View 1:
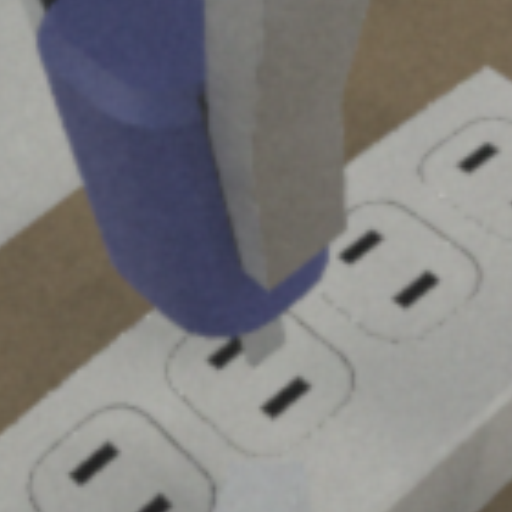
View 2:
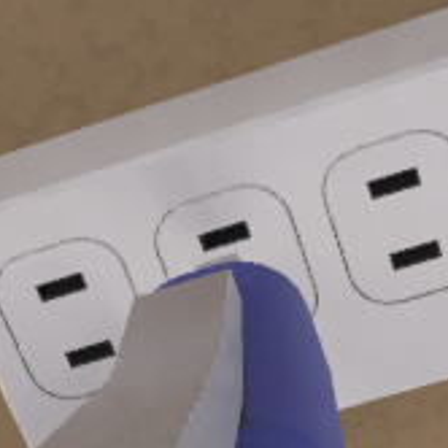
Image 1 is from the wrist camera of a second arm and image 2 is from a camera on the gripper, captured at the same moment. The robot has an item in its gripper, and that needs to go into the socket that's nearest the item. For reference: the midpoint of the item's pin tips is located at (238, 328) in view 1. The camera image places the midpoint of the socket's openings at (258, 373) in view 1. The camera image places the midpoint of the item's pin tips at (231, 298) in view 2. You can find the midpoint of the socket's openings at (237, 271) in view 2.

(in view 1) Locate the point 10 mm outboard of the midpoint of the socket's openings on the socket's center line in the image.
(247, 334)
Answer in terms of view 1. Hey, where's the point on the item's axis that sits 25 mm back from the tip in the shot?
(209, 215)
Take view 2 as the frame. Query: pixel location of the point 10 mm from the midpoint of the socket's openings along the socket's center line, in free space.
(238, 299)
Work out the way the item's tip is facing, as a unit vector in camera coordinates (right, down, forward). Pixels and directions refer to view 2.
[0.00, -0.41, 0.91]
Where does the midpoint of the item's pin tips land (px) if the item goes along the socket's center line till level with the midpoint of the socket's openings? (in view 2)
(230, 267)
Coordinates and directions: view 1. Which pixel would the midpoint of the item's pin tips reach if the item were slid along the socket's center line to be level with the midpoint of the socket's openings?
(250, 372)
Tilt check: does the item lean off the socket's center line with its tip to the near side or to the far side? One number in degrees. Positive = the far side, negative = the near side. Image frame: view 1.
1.0
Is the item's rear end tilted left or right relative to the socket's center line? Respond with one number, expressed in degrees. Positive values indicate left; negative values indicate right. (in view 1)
-0.7
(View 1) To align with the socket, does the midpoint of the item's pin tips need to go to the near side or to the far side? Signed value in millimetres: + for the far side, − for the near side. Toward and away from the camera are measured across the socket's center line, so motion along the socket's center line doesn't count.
-1
